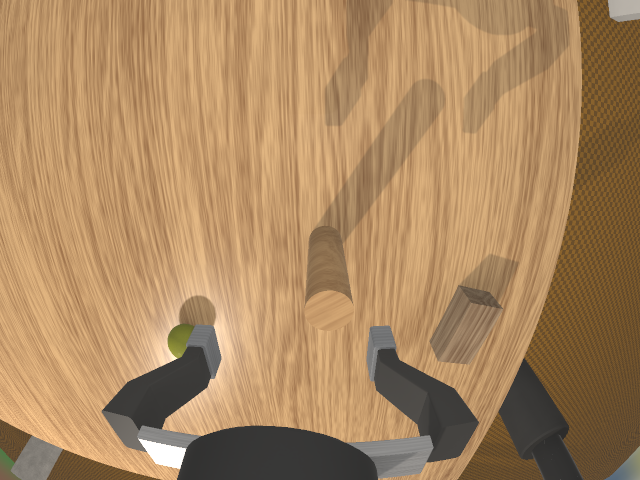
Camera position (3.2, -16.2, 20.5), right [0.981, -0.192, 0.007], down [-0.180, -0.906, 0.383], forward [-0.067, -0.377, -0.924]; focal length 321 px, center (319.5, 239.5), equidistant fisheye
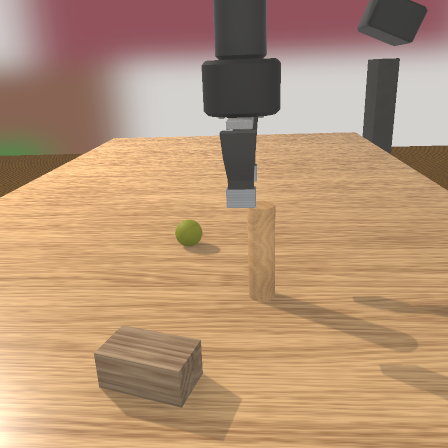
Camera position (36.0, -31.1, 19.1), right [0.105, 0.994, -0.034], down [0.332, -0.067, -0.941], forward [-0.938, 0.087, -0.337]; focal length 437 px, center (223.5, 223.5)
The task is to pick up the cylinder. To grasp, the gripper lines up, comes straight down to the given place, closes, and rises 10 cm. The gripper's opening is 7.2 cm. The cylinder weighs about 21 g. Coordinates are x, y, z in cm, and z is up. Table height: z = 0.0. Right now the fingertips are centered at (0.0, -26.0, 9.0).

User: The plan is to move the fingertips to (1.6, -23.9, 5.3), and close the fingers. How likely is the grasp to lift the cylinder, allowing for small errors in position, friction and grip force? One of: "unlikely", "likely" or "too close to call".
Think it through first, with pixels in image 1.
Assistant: Open fingertips: (250, 266) and (383, 264)
Their height above the table: 5.3 cm
Way in: clear.
The fingers overlap it by 3.1 cm from their tips.
Width at the pads: 2.4 cm
Once gripped, the pads press on it about 5° from head-on.
Weight: about 21 g
Center of mass: (326, 269), 0.6 cm horizontally from the middle of where it's gripped
The pads can hold that.
Answer: likely

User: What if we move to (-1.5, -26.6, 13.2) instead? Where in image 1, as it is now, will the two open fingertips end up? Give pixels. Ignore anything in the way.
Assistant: (169, 416) and (343, 427)

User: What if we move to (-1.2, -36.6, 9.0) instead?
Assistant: (260, 453) and (364, 454)

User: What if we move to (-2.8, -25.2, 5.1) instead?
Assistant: (187, 294) and (306, 297)

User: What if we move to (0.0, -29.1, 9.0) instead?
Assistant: (239, 386) and (373, 386)

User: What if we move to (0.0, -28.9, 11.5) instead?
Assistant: (229, 419) and (380, 421)

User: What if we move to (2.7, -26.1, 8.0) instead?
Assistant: (273, 325) and (416, 322)

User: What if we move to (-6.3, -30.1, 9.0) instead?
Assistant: (153, 397) and (264, 410)

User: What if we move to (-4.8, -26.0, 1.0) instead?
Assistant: (187, 278) and (283, 279)
